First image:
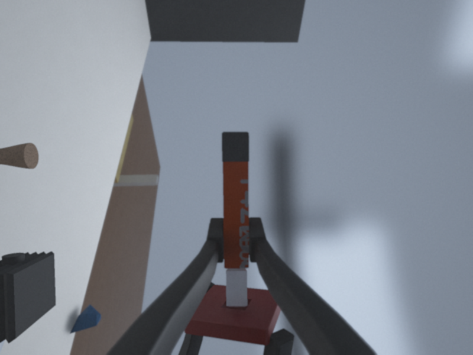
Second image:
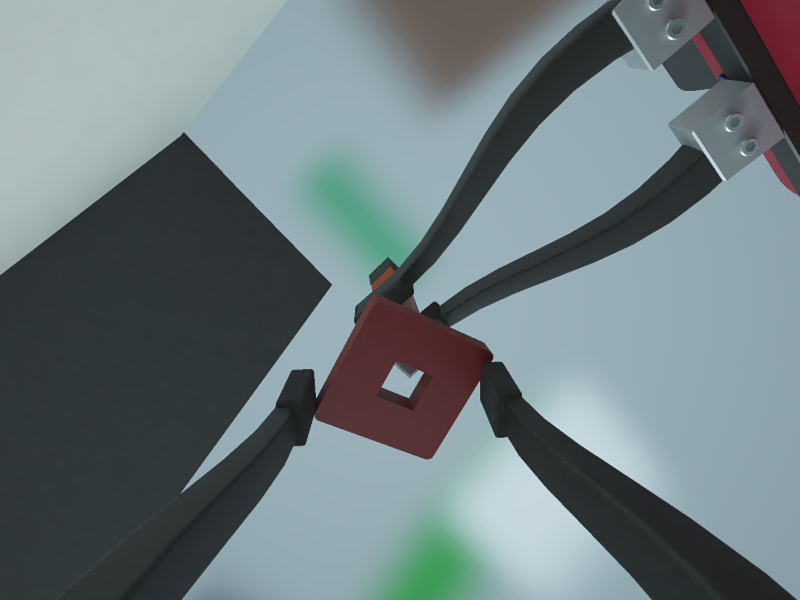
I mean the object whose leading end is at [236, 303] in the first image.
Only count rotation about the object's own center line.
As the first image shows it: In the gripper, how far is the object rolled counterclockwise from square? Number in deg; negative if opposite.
30
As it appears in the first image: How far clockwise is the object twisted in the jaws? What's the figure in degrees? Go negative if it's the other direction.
-30
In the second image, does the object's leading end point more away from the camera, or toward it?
away
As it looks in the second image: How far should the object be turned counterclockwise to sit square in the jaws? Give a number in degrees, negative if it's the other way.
30
